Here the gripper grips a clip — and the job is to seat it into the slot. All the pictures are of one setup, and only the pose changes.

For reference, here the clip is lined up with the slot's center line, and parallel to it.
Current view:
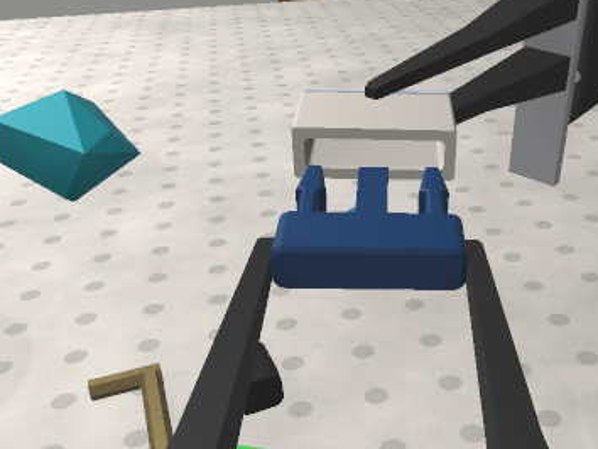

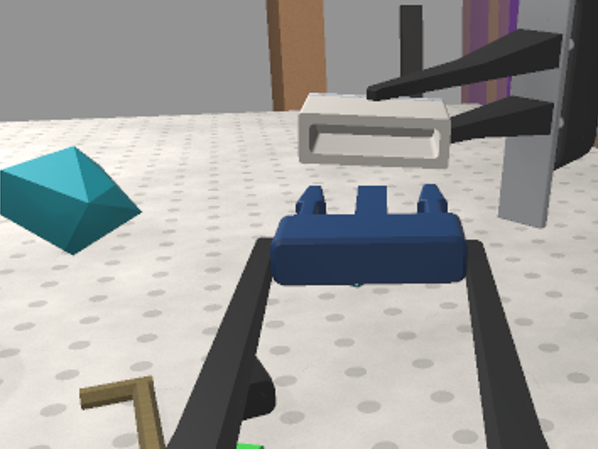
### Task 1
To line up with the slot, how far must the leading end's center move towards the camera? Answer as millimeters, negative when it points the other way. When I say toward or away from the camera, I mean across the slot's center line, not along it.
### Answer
+7.5
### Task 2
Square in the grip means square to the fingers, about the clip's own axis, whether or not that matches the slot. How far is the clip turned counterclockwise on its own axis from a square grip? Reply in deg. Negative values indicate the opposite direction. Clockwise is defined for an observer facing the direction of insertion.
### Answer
+2
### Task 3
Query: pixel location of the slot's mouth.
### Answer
(374, 141)

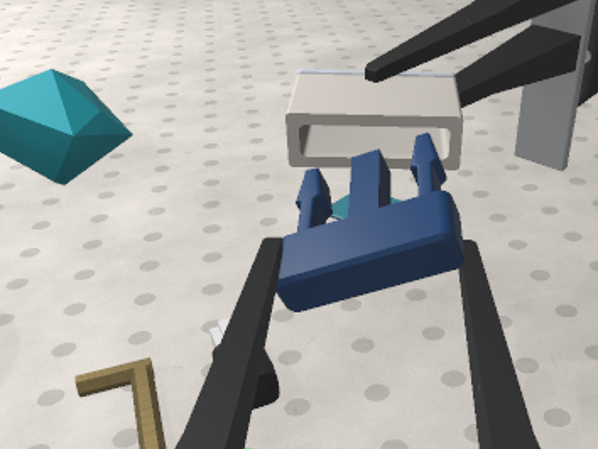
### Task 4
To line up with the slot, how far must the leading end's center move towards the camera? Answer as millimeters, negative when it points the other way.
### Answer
+3.5
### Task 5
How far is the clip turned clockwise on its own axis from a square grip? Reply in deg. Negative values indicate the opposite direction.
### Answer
-22
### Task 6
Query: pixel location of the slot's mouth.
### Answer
(374, 142)

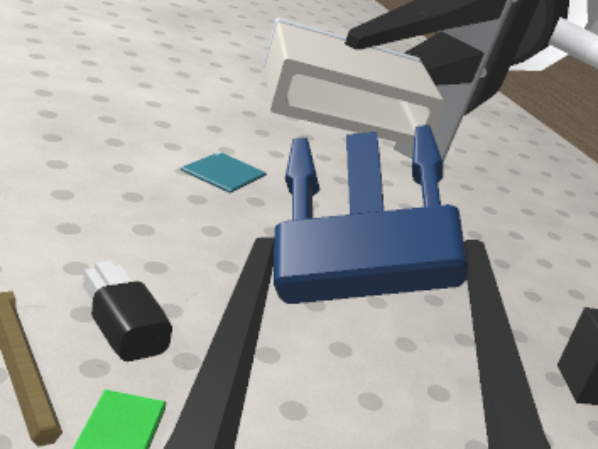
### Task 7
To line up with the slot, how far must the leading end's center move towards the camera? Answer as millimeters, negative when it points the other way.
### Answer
+0.4
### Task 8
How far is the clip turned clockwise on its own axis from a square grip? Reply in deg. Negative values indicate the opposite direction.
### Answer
-5
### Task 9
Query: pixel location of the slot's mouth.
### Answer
(360, 106)

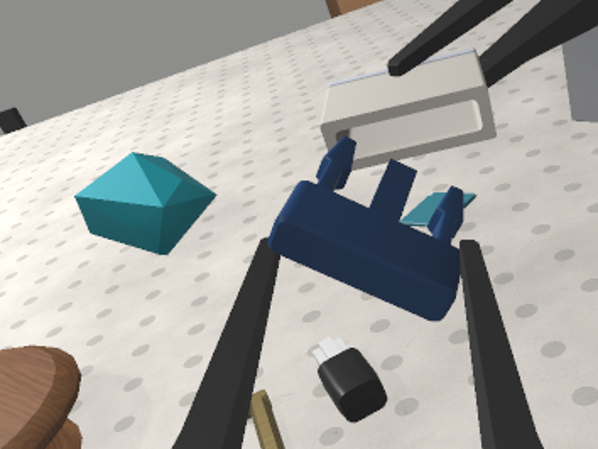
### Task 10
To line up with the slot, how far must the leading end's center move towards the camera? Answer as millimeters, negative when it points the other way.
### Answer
+7.1
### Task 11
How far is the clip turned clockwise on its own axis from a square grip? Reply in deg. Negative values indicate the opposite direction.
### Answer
+21
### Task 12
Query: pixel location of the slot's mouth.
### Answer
(408, 131)

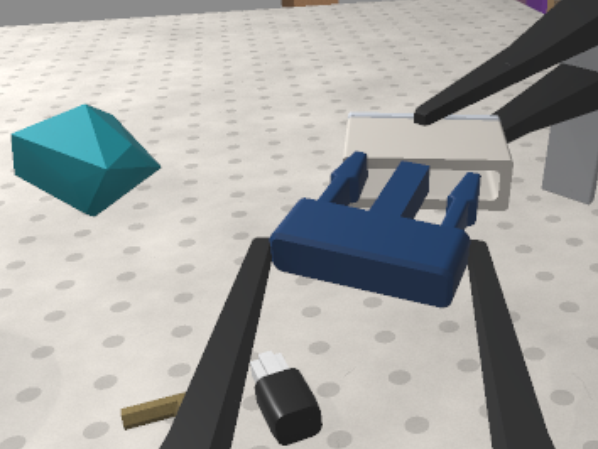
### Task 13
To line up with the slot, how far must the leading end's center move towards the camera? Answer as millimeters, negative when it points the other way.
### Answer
-5.9
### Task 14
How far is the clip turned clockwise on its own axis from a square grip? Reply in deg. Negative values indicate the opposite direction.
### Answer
-1
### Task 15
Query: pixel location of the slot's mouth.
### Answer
(427, 184)
